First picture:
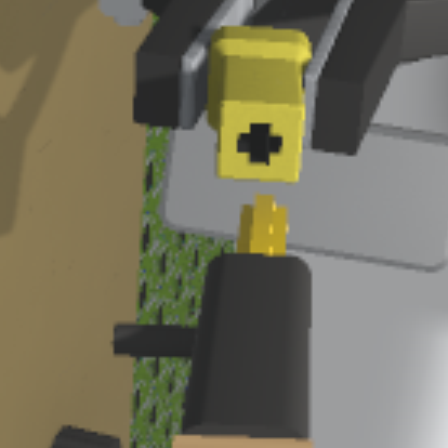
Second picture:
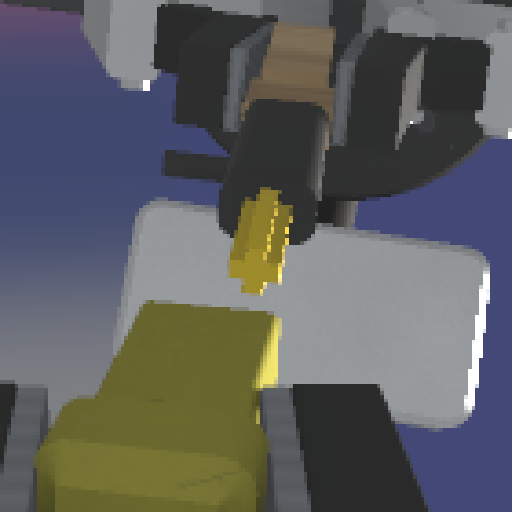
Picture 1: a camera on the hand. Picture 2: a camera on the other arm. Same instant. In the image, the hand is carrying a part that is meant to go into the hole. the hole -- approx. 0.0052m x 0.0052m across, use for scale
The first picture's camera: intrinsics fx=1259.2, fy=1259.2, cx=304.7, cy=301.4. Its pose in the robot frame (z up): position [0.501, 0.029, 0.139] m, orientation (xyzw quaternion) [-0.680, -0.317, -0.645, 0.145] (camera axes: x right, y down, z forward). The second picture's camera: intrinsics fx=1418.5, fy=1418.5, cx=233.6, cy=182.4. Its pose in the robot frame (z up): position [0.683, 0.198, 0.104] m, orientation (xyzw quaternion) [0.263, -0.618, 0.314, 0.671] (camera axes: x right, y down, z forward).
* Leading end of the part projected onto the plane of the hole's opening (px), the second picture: (209, 397)
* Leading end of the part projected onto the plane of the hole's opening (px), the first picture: (261, 123)
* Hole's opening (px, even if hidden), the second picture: (209, 366)
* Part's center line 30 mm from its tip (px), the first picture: (249, 384)
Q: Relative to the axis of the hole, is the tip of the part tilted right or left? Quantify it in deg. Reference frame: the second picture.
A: Right, 3°
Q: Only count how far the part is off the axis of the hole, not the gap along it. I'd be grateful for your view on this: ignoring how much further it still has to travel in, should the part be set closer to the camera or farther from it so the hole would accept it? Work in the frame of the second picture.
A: closer
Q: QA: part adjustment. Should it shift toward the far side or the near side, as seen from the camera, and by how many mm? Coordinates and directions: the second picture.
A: Near side, 2.4 mm
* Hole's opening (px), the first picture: (259, 143)
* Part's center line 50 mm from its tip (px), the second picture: (291, 100)
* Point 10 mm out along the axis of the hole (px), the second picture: (231, 306)
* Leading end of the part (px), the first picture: (264, 213)
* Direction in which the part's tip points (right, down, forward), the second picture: [-0.10, 0.35, -0.93]
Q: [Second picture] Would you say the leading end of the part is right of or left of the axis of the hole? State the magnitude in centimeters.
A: Right, 0.08 cm
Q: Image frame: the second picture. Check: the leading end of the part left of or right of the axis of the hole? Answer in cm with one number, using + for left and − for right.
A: -0.08
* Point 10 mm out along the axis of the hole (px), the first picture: (260, 181)
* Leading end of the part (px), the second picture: (254, 271)
